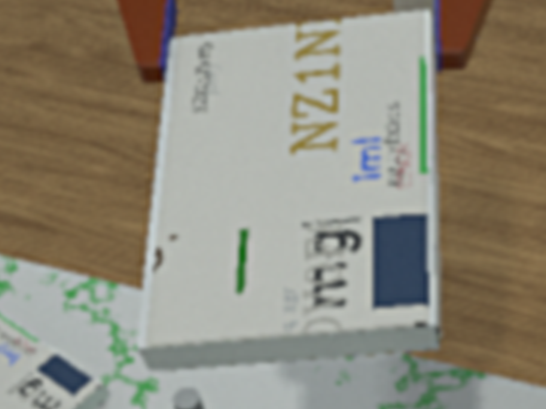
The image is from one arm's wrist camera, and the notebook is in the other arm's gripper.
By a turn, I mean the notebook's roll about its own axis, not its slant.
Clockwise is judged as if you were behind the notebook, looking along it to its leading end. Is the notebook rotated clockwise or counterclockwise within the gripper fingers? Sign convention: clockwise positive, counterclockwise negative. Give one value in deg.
5
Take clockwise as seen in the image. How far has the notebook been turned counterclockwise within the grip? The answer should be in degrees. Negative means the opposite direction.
5
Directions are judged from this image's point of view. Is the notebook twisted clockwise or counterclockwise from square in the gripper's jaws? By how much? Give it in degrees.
Counterclockwise, 5 deg
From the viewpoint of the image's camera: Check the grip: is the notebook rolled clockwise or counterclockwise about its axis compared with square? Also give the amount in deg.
Counterclockwise, 5 deg
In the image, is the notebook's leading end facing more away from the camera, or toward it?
Toward
